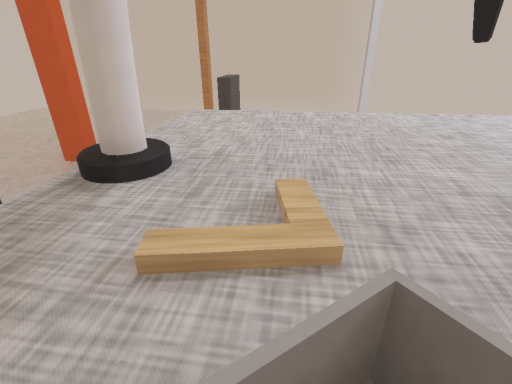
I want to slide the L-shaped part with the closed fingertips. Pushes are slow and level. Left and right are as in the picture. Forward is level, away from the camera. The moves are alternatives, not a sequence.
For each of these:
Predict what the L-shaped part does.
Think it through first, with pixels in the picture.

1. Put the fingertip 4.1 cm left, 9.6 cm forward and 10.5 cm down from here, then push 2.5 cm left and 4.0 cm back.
Center of mass: (266, 227)
Path: (323, 176) to (301, 196)
The line of the push goes through the center of mass.
The fingertip meets that side 54° from head-on, so it slides along it, and the force ends up right of the center of mass.
That turns it counterclockwise.
Answer: It slides, and turns counterclockwise by about 10° (seen from above).

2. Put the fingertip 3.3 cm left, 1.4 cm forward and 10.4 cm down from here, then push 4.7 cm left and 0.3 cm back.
Center of mass: (266, 227)
Path: (361, 222) to (290, 225)
The line of the push goes through the center of mass.
That leaves almost no lever to turn it.
Answer: It slides along with almost no turn.
